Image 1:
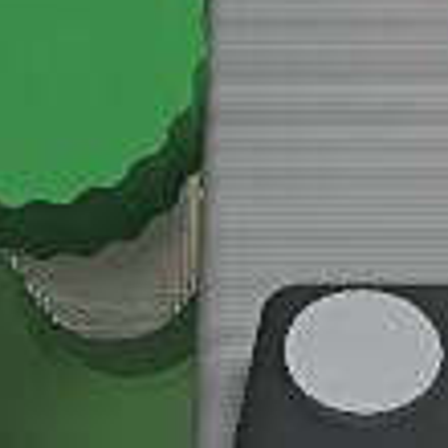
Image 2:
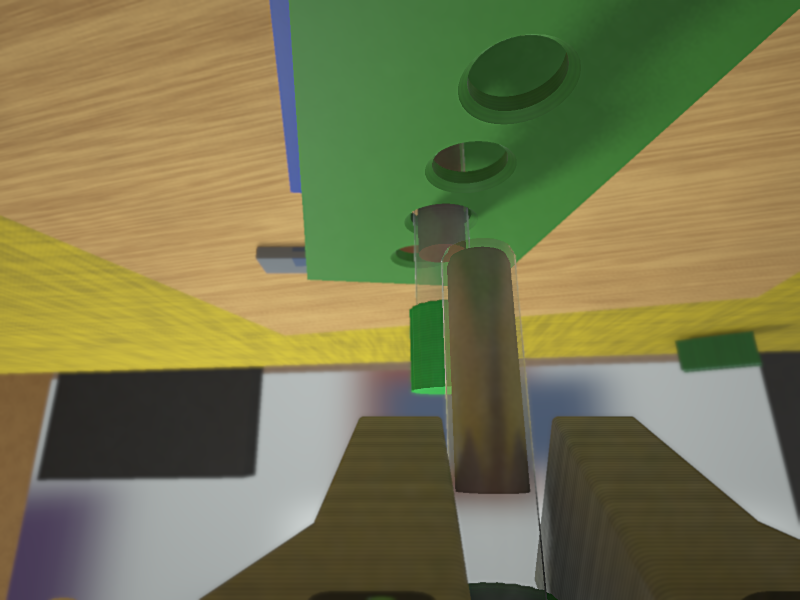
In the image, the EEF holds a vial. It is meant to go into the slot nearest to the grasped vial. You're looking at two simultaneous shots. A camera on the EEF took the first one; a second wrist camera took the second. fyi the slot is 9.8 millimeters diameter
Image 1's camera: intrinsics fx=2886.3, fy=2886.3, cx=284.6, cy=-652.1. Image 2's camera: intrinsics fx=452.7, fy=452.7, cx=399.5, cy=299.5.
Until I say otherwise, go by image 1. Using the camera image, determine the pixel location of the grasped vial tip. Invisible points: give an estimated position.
(115, 245)

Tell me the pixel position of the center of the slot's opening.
(132, 273)

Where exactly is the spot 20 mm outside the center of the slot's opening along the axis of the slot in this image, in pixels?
(103, 195)

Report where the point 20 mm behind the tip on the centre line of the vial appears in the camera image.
(88, 174)

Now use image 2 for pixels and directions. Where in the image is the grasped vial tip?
(477, 253)

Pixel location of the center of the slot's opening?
(470, 169)

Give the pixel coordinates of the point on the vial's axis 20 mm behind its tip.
(488, 424)

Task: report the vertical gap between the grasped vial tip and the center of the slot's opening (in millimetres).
12.0

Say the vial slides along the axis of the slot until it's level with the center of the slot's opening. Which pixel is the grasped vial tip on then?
(471, 166)

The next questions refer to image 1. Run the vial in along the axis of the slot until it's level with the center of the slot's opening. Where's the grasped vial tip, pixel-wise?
(131, 288)

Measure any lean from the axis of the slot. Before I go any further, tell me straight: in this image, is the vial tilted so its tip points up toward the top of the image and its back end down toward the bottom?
Yes

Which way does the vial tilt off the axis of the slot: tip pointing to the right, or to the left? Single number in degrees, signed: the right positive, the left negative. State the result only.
-1

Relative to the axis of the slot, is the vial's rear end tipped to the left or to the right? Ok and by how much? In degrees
1° right

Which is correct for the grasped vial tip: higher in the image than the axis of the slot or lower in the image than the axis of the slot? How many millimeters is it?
0.7 mm lower

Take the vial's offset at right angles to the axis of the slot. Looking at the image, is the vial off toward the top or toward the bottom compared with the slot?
It's off toward the bottom of the image.

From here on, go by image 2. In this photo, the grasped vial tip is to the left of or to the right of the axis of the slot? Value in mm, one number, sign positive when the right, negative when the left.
+0.2
